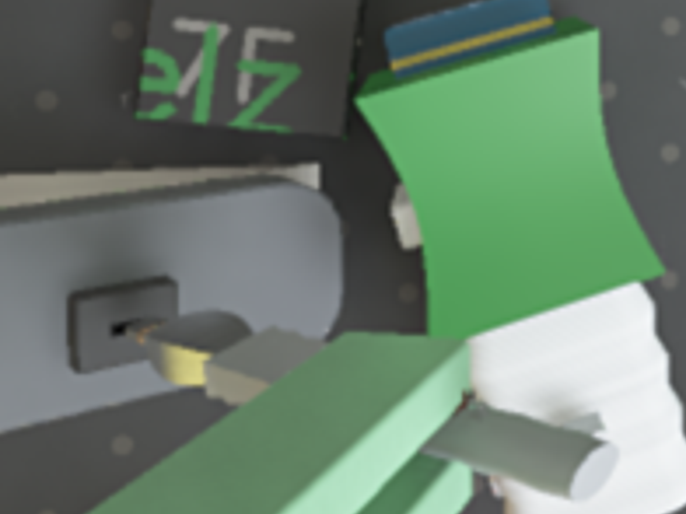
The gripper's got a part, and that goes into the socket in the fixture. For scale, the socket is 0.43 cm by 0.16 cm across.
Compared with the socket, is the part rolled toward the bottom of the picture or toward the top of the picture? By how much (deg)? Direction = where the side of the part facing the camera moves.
9° down

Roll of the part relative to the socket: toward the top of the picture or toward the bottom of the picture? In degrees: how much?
9° down

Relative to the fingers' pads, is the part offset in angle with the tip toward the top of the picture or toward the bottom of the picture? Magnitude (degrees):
1° up

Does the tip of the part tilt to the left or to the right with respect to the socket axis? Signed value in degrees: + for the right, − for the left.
-16

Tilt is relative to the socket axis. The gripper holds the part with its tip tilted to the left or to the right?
The tip is tilted to the left.

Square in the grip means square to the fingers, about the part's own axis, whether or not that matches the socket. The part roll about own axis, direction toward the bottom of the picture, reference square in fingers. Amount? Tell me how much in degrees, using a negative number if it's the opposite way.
9

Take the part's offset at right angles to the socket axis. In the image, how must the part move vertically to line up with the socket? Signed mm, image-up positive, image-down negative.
-1.1 mm

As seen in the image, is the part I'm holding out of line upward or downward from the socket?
upward
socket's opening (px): (129, 327)
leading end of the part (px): (135, 325)
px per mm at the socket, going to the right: 8.9
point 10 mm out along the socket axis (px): (156, 348)
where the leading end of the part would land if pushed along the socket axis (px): (127, 318)
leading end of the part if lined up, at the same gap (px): (137, 333)
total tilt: 16°
